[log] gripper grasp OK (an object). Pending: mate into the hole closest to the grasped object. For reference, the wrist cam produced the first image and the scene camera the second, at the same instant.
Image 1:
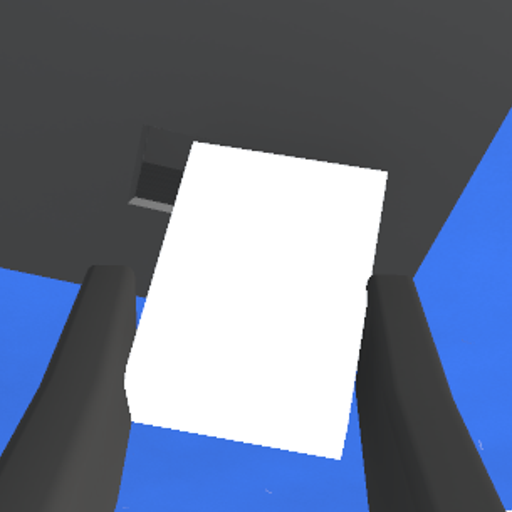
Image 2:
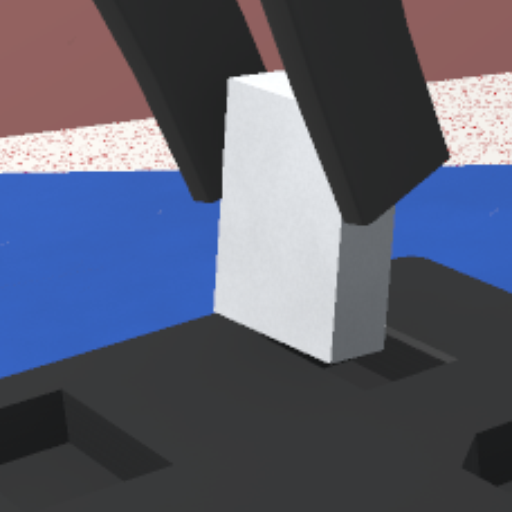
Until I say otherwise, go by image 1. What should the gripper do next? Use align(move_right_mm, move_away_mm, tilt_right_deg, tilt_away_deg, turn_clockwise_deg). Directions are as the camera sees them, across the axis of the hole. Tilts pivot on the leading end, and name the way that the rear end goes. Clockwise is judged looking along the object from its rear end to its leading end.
align(-7.8, 7.2, 6, -8, 12)
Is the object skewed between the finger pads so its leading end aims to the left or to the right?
right
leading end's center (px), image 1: (288, 181)
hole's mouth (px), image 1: (242, 190)
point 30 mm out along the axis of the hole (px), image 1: (225, 322)
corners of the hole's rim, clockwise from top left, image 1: (147, 129), (357, 178), (328, 244), (133, 200)
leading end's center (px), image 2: (297, 330)
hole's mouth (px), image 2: (355, 346)
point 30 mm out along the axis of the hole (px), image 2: (338, 192)
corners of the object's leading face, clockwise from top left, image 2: (213, 311), (266, 299), (383, 349), (330, 363)
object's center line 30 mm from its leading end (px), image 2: (308, 174)
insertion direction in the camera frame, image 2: [0.10, 0.97, 0.23]
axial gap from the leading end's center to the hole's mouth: 3.9 mm
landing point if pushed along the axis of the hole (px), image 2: (299, 350)
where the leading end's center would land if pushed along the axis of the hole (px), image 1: (289, 165)
